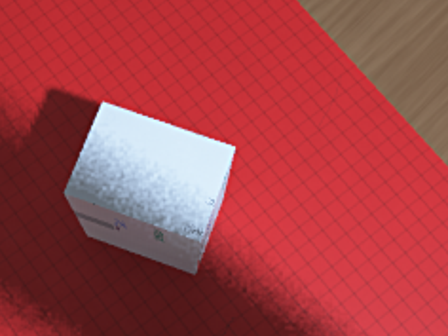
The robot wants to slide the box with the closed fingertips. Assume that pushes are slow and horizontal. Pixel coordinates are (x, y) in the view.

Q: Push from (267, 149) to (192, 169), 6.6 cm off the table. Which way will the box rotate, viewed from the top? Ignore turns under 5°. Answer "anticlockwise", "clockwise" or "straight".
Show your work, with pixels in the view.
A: In the view, it goes mostly left.
The center of mass is at (153, 196). Projected to the push's height, it's at (151, 180).
The push's line passes through the center of mass.
Pushing left, through the center of mass, slides it with almost no turn.
Answer: straight
